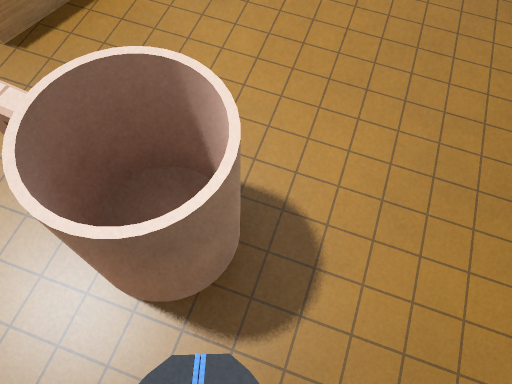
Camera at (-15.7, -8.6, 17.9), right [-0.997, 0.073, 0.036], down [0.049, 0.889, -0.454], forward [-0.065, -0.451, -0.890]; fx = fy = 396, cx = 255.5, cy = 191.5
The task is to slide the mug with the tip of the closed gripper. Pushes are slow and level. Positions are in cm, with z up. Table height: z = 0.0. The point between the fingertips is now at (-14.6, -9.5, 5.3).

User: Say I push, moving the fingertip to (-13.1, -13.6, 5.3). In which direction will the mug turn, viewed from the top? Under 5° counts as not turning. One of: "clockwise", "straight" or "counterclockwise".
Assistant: straight

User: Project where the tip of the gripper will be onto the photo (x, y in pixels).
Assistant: (154, 233)

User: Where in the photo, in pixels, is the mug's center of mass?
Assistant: (140, 190)

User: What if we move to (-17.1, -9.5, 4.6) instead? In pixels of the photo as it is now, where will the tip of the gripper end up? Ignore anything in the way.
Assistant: (285, 358)

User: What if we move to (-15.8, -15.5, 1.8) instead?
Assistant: (235, 219)

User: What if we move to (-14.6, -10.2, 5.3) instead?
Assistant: (201, 338)

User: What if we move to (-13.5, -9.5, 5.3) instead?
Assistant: (164, 366)

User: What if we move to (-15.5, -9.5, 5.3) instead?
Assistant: (231, 362)

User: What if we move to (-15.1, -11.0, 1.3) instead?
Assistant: (223, 328)
